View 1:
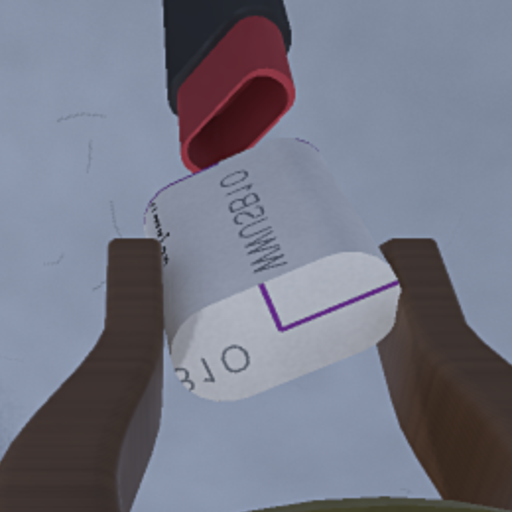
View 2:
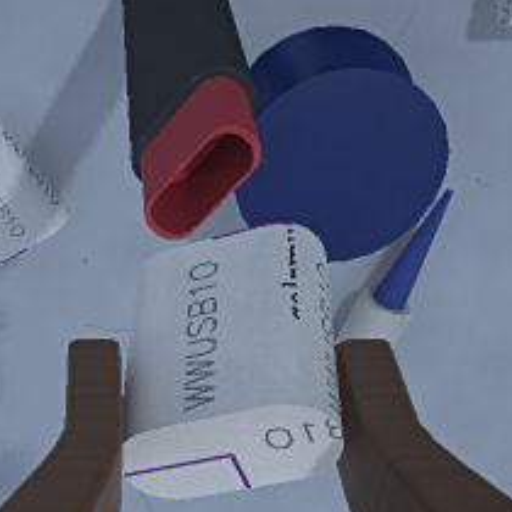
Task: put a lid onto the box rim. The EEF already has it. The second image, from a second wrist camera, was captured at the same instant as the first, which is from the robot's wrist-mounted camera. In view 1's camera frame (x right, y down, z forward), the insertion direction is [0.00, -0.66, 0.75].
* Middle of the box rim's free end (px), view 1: (236, 125)
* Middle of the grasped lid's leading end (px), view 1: (235, 203)
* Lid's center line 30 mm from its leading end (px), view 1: (277, 308)
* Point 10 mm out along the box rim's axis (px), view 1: (241, 156)
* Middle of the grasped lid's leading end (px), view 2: (228, 273)
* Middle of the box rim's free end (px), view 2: (201, 185)
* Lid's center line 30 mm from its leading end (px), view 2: (227, 425)
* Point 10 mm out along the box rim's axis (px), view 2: (206, 214)
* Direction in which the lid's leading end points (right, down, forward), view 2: [0.09, -0.76, 0.64]
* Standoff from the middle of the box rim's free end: 25 mm
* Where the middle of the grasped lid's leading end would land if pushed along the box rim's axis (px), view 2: (213, 192)
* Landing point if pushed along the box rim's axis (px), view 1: (224, 118)
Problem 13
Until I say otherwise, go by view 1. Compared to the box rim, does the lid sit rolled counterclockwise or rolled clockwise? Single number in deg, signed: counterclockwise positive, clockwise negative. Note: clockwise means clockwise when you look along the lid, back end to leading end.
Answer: -29
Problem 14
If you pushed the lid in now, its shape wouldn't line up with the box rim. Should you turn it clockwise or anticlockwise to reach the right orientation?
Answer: Turn it anticlockwise.
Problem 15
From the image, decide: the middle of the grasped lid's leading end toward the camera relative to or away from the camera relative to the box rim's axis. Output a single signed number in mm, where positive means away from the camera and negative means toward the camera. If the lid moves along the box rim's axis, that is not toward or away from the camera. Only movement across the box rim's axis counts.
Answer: -2
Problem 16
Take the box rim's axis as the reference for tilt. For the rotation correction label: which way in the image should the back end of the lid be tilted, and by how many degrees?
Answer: Left, 7°
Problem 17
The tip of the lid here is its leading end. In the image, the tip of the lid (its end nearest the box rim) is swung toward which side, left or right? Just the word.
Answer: left
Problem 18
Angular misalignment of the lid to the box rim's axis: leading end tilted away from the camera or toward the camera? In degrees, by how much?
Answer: Away, 7°
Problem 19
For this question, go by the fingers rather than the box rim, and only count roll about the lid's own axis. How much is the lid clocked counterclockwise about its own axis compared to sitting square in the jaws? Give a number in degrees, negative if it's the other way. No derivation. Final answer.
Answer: 24
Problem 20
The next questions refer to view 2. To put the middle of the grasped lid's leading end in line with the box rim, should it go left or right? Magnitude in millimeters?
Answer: Left, 2 mm
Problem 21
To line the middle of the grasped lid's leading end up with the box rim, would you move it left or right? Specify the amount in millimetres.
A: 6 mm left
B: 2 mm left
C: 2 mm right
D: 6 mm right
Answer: B
